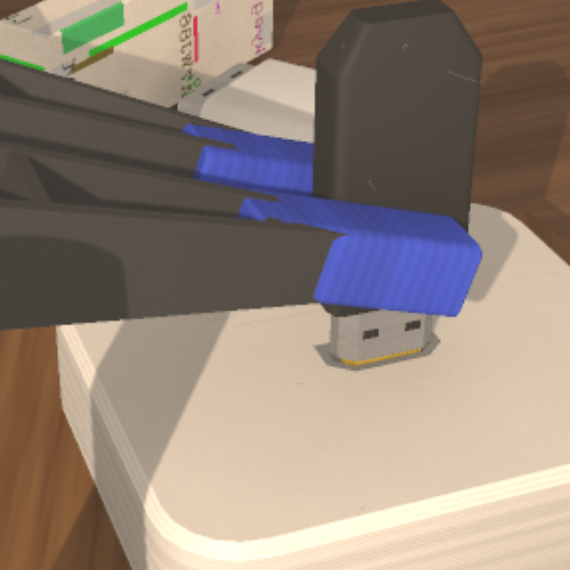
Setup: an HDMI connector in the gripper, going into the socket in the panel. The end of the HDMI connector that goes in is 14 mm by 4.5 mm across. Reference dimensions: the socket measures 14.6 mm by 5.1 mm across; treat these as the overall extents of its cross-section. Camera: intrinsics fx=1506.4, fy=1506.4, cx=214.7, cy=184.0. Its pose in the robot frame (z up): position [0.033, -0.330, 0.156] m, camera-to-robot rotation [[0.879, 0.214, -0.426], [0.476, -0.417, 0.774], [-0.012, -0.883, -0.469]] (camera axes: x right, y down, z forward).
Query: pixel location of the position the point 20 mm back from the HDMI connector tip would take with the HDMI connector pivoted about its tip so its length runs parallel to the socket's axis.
[389, 219]
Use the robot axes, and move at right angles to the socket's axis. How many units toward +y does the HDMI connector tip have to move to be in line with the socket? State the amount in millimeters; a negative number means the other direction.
-0.2
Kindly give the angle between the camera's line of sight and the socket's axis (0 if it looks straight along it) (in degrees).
56
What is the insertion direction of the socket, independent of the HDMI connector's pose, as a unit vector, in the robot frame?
[0.00, 0.00, -1.00]
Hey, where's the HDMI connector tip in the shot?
[383, 347]
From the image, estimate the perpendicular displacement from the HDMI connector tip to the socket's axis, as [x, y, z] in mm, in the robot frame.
[-0.2, -0.2, 0.0]
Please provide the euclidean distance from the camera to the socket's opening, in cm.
20.9 cm
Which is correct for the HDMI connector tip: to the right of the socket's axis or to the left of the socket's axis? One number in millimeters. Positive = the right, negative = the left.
0.3
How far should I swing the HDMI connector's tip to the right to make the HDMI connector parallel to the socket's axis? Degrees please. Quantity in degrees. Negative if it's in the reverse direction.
0
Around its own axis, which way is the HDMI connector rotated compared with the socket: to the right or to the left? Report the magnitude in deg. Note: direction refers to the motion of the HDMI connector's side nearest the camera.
0°
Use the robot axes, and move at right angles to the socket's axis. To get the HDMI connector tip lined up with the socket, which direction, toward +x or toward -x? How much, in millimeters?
0.2 mm -x
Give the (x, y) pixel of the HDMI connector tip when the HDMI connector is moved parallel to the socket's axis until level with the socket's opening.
[383, 348]
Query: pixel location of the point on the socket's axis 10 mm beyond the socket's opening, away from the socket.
[384, 286]
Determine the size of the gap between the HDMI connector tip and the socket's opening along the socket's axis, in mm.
0.2
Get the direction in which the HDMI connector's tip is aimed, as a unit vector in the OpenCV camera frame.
[0.01, 0.88, 0.47]
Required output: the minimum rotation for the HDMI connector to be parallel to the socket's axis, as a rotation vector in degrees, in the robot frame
[0, 0, 0]
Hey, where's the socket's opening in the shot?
[381, 348]
